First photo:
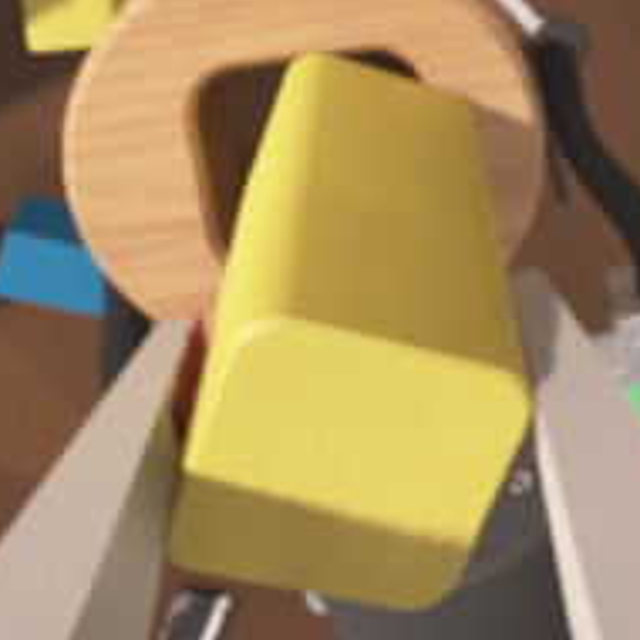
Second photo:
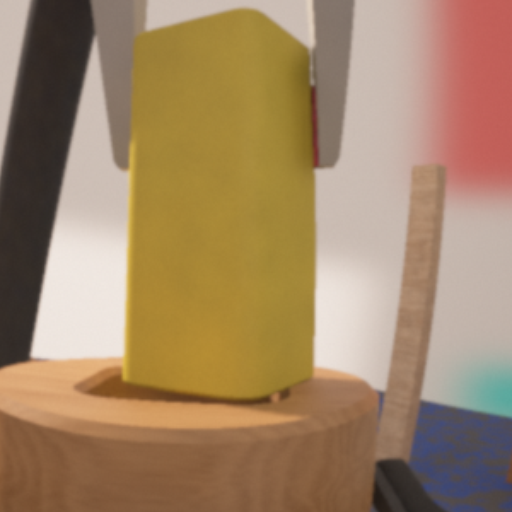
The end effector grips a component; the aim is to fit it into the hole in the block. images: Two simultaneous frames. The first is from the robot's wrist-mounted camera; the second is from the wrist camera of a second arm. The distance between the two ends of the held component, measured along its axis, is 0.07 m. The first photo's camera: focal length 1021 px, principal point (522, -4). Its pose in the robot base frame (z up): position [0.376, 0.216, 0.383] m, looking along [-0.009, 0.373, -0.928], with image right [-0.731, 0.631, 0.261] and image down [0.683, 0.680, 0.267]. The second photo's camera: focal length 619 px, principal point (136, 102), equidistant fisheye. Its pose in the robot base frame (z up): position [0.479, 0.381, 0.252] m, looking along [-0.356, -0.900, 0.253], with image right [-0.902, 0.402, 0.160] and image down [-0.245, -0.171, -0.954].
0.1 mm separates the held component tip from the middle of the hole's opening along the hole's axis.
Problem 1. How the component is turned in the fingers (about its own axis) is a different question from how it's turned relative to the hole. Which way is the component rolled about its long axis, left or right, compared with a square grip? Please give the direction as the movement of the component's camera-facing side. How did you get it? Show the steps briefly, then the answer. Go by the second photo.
Across its tip, its midline runs from (161, 374) to (288, 388)
Square in the fingers, that would run from (148, 378) to (294, 382)
So it's rolled about 26° left
Answer: Left

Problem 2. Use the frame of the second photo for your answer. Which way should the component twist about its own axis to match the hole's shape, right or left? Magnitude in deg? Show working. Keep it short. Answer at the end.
Across its tip, its midline runs from (161, 374) to (288, 388)
Matched to the hole, that would run from (148, 378) to (294, 382)
So it's rolled about 26° left
Answer: Right, 26°

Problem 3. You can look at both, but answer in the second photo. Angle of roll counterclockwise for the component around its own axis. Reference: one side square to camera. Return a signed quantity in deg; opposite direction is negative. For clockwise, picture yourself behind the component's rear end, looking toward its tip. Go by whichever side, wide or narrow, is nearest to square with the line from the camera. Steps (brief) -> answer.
Across its tip, its midline runs from (161, 374) to (288, 388)
Square to the camera, that would run from (147, 379) to (294, 381)
So it's rolled about 30° clockwise
Answer: -30

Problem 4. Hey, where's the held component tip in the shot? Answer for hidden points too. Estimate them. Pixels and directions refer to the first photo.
(359, 154)

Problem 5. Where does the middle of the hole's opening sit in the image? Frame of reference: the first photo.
(320, 166)

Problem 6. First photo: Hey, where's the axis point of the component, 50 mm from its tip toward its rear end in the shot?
(353, 350)

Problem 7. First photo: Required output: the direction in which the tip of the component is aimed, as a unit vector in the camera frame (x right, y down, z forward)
[-0.14, -0.30, 0.94]

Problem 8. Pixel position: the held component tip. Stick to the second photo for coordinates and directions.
(221, 381)

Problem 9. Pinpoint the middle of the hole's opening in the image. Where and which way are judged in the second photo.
(187, 382)

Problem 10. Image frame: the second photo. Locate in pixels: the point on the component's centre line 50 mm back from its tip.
(225, 132)

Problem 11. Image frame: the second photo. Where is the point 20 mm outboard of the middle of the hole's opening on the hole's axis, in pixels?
(190, 282)

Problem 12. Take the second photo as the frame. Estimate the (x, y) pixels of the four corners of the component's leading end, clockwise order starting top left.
(117, 382), (198, 366), (316, 376), (252, 402)

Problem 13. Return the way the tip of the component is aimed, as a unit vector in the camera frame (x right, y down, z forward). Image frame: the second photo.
[-0.03, 0.96, -0.27]

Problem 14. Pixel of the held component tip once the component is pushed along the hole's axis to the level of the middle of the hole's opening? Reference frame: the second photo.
(221, 382)

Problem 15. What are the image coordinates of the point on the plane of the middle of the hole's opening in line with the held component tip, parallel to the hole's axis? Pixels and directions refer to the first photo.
(359, 154)

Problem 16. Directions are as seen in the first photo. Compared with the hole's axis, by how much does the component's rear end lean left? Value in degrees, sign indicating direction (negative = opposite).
0
